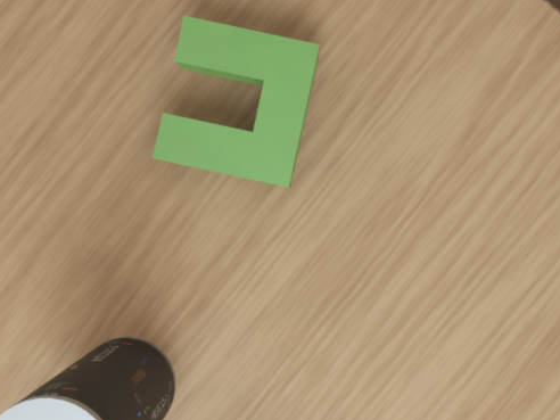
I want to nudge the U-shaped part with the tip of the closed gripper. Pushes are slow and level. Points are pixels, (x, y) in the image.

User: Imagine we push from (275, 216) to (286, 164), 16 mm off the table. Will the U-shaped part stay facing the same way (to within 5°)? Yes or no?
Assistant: No
